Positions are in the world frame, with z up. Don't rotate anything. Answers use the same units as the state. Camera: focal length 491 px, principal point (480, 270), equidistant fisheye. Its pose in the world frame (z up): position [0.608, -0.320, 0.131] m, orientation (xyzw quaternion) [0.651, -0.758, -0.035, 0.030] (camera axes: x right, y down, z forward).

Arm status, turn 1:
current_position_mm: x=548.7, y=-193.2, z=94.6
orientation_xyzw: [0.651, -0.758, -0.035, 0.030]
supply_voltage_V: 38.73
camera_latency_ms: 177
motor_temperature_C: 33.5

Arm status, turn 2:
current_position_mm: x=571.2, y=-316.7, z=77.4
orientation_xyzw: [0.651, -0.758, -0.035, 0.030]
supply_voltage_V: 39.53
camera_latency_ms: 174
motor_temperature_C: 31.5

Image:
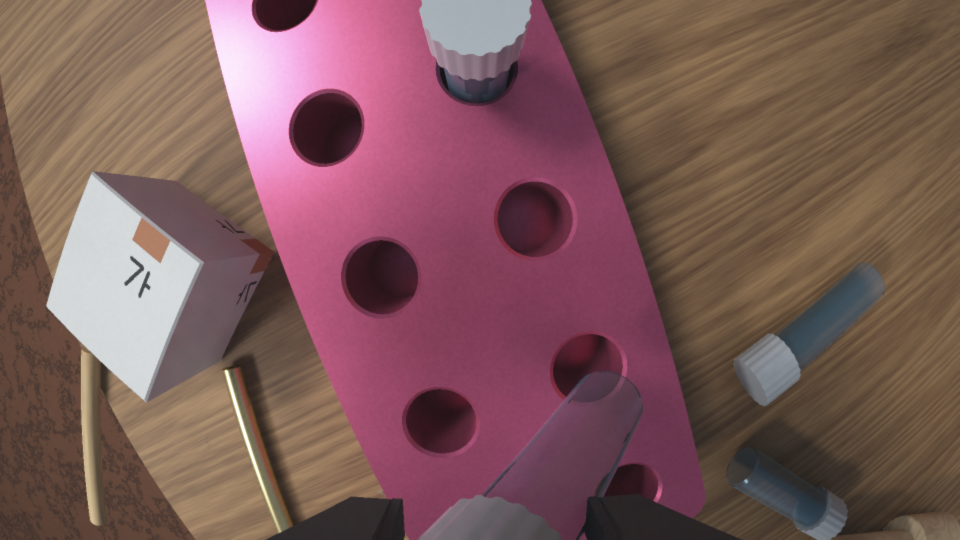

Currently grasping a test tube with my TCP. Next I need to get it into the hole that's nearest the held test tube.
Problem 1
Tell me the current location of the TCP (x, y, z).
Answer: x=571.2, y=-316.7, z=77.4

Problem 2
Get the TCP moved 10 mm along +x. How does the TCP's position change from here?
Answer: x=10.0, y=0.0, z=0.0

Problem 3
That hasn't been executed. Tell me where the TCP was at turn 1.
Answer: x=548.7, y=-193.2, z=94.6

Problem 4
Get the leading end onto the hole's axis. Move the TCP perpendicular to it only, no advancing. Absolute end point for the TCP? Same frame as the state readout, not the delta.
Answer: x=572.2, y=-317.0, z=77.4
